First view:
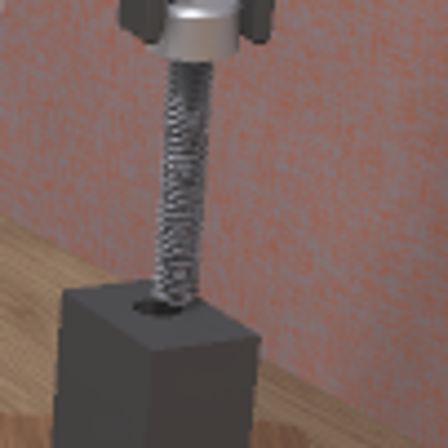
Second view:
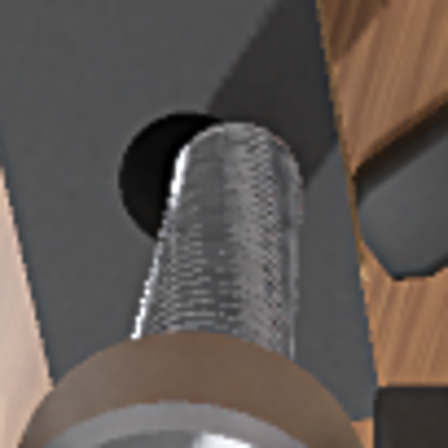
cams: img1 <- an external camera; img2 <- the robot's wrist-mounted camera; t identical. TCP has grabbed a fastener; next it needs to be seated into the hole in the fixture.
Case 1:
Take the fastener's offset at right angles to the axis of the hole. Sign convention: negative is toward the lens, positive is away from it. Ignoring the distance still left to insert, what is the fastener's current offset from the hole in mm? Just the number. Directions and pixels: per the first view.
2.2

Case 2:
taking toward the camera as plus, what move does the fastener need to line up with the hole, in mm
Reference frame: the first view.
+2.2 mm

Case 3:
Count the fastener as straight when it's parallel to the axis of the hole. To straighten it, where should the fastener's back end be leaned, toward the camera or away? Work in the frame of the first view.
It should be leaned away from the camera.

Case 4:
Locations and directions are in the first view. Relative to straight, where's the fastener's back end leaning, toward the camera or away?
It's leaning toward the camera.

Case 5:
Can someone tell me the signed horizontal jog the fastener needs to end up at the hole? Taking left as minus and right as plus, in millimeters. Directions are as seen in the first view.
-4.2 mm
